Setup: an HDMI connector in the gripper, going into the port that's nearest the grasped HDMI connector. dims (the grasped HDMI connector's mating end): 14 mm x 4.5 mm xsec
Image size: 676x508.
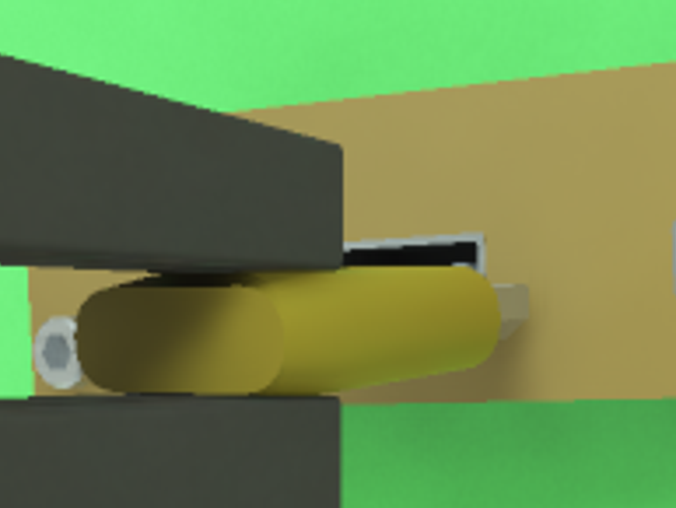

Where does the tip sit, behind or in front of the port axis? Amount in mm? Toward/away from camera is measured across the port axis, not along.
In front, 5.9 mm
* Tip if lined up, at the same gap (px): (391, 275)
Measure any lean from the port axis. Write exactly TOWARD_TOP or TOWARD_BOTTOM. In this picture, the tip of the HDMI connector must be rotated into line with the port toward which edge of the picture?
TOWARD_BOTTOM
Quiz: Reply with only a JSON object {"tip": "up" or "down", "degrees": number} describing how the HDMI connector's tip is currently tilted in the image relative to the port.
{"tip": "up", "degrees": 2.0}
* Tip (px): (451, 311)
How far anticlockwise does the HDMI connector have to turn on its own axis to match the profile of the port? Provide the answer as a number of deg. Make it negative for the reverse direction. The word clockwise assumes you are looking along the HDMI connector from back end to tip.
2.1
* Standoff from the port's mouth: 2.0 mm
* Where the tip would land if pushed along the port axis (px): (465, 311)
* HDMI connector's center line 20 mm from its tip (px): (314, 326)
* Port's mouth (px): (405, 275)
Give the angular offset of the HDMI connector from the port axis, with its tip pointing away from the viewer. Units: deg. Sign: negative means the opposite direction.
6.6
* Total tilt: 6.9°
